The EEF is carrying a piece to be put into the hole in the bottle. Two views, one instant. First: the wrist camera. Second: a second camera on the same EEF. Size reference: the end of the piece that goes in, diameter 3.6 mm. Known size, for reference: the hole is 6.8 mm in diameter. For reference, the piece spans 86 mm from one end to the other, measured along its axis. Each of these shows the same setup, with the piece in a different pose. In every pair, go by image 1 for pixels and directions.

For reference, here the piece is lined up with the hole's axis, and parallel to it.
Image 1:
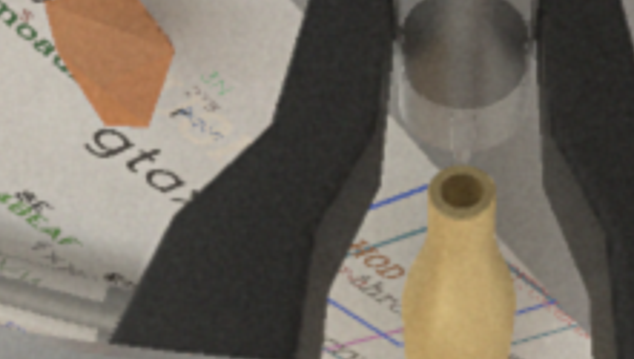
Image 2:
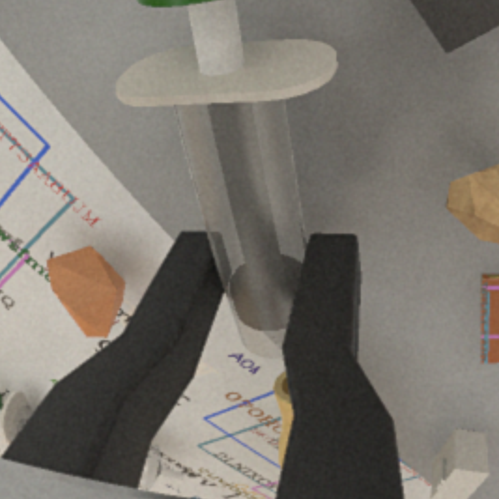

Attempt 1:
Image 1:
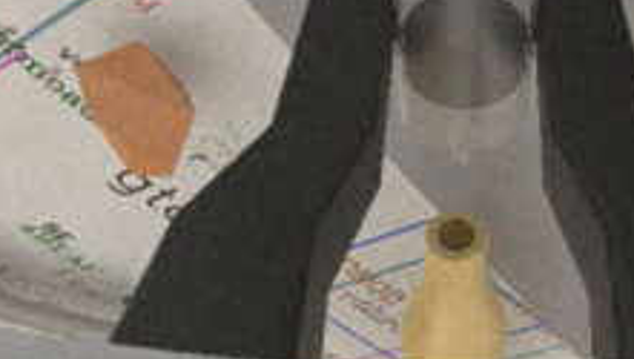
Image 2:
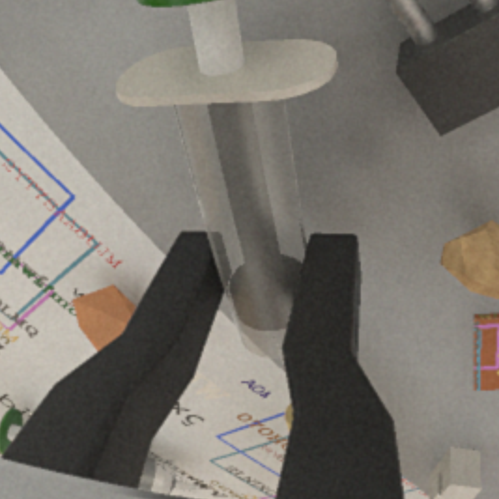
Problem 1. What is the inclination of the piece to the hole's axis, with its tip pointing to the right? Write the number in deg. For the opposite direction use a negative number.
0

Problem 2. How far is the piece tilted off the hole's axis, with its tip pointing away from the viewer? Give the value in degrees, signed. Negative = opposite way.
0
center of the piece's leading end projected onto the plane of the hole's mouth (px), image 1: (460, 249)

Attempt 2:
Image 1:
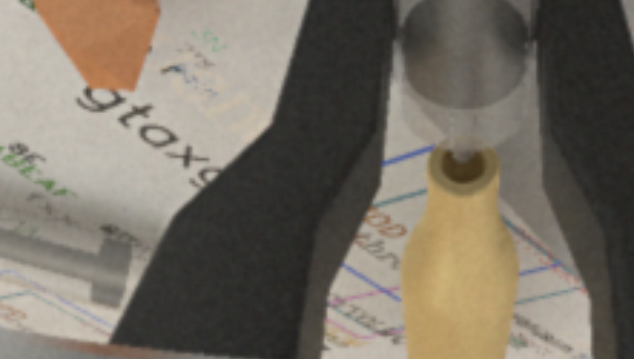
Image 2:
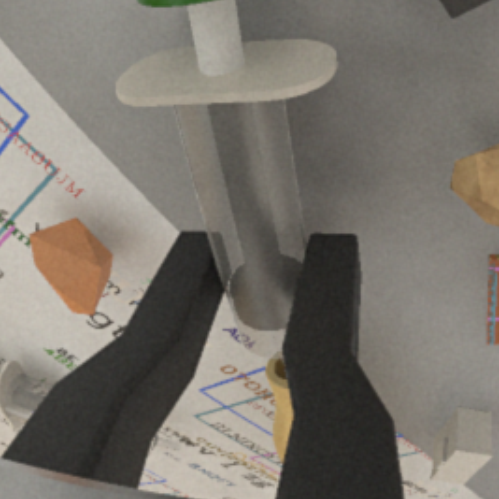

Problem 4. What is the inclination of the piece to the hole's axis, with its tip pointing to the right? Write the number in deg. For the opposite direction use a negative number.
0

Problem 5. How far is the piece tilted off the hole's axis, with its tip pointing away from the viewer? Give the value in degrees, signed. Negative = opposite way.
-5
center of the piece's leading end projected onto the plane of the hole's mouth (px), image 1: (462, 155)

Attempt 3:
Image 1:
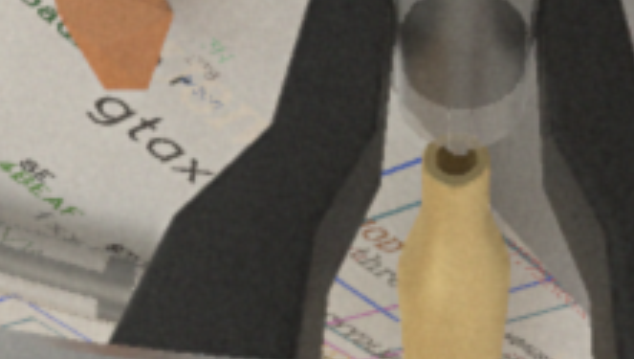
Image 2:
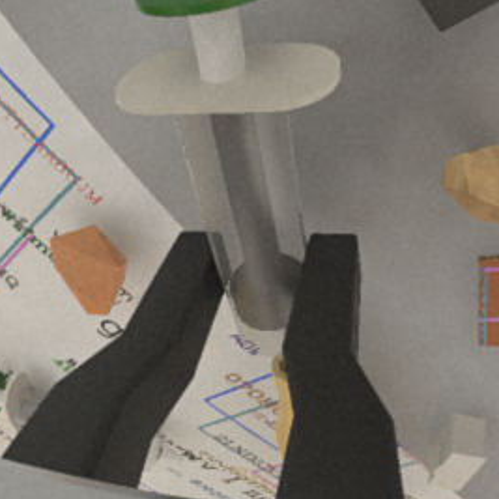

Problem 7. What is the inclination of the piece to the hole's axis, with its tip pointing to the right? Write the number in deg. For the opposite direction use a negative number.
-1

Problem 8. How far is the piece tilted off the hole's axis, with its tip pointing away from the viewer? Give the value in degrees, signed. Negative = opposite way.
+2
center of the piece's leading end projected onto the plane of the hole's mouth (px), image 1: (458, 174)

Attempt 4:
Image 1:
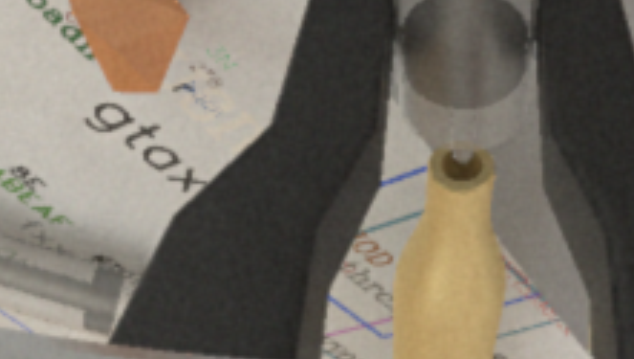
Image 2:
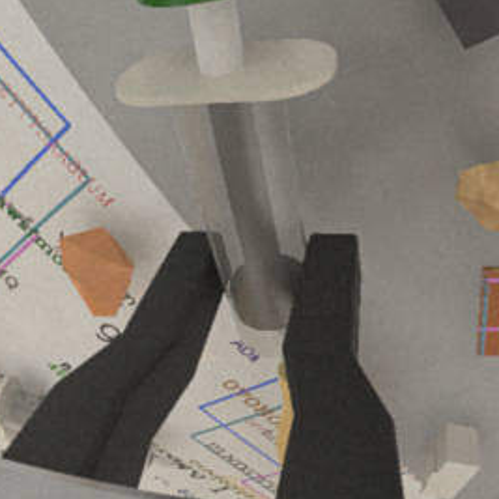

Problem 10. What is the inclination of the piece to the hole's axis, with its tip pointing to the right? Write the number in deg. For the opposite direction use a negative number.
+2

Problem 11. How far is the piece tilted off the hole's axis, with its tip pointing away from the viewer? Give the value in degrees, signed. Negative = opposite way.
+2
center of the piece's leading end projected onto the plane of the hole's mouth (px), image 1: (458, 194)
